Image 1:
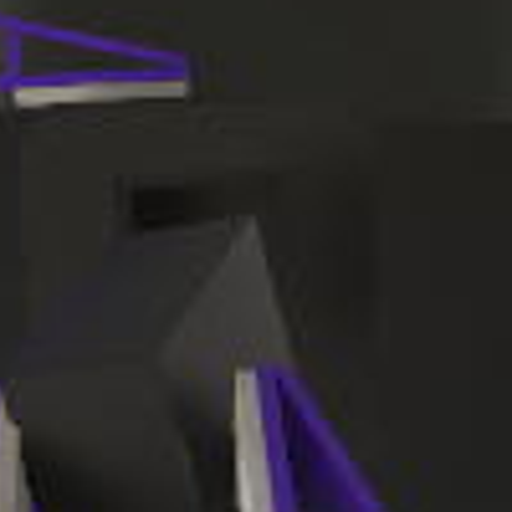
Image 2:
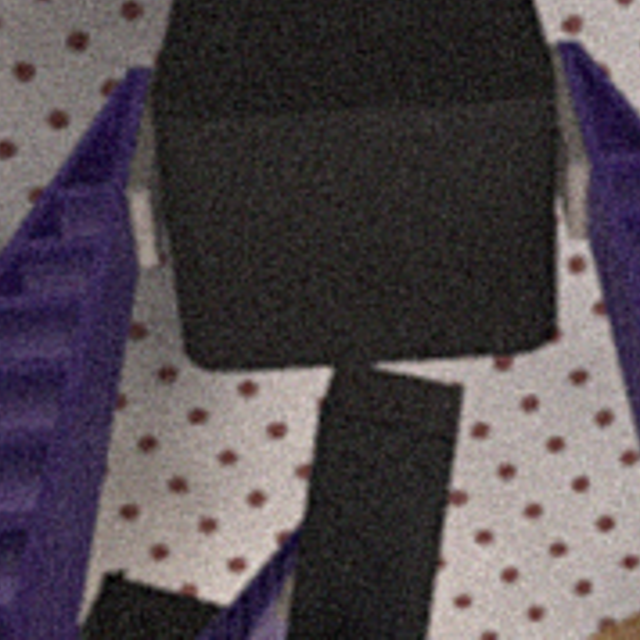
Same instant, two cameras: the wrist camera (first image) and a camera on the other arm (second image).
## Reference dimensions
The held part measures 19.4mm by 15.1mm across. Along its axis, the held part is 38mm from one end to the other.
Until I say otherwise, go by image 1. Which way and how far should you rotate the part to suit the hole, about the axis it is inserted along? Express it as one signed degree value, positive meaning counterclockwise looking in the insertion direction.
-10°

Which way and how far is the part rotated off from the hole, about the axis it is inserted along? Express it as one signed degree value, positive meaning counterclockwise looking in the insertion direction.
+10°

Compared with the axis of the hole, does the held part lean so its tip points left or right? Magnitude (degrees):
16° right

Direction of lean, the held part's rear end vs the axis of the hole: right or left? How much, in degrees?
16° left

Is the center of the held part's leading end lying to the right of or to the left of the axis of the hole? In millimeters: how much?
0.5 mm left

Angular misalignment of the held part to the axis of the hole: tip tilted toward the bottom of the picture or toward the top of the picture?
Up

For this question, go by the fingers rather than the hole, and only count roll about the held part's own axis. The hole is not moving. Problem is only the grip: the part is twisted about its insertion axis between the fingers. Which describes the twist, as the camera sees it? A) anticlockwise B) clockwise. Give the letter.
A

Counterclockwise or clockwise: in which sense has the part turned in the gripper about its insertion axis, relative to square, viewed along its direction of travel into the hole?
Counterclockwise

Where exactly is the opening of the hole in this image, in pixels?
[205, 278]

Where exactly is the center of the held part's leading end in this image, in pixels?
[208, 311]

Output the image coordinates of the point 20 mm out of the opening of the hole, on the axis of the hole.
[211, 303]

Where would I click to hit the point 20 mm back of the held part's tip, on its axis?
[158, 389]

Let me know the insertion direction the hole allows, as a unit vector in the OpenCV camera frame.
[0.00, 0.00, 1.00]

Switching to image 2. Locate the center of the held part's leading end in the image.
[394, 396]

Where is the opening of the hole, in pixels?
[383, 243]

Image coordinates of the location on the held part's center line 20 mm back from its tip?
[374, 532]

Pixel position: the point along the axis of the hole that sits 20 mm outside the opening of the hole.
[391, 360]

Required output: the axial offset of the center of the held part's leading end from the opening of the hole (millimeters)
26.0

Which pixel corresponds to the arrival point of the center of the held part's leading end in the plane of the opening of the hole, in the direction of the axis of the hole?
[384, 246]

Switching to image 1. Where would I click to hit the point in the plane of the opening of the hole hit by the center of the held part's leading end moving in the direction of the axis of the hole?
[201, 278]
